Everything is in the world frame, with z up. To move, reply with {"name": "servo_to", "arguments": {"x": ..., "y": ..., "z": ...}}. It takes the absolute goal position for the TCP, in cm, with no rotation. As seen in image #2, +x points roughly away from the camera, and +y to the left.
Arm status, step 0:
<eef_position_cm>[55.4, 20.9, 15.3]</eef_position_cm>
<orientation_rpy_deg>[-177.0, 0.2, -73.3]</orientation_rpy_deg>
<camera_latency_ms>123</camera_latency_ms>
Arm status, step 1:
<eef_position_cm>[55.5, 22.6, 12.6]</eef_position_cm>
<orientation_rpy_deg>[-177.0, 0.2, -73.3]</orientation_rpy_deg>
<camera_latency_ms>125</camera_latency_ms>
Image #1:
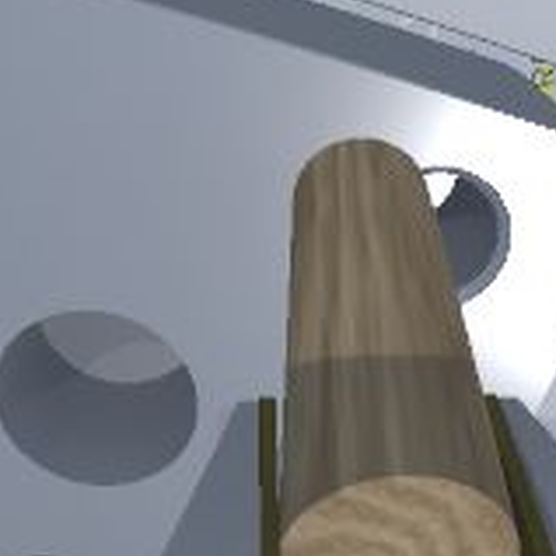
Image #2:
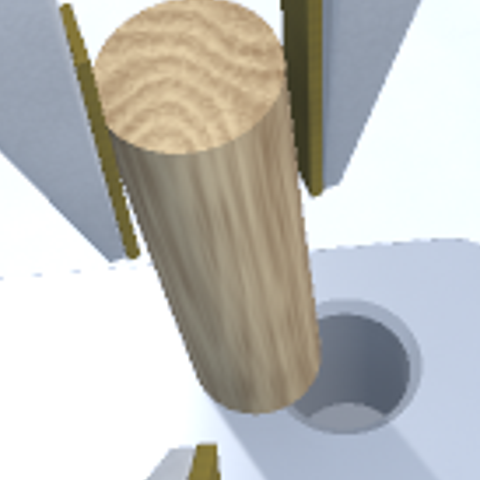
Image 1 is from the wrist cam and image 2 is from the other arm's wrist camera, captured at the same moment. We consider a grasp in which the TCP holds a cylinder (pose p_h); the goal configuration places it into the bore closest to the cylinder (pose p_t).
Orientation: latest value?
[-177.0, 0.2, -73.3]
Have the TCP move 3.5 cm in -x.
{"name": "servo_to", "arguments": {"x": 52.0, "y": 22.6, "z": 12.6}}
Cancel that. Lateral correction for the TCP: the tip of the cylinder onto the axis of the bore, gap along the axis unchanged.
{"name": "servo_to", "arguments": {"x": 55.2, "y": 21.1, "z": 12.6}}
